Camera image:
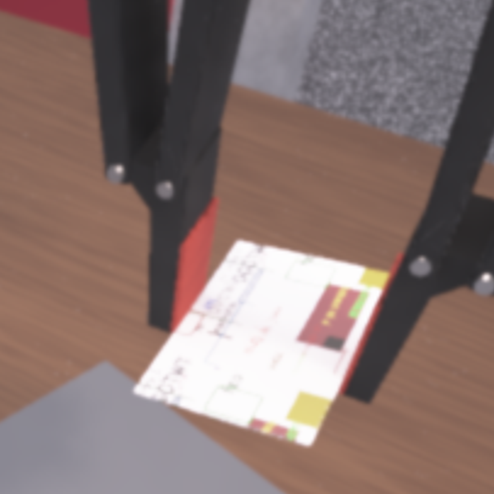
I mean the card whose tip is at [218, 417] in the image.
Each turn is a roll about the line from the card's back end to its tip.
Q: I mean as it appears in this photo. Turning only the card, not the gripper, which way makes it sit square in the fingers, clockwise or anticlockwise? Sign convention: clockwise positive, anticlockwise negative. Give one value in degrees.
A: 6
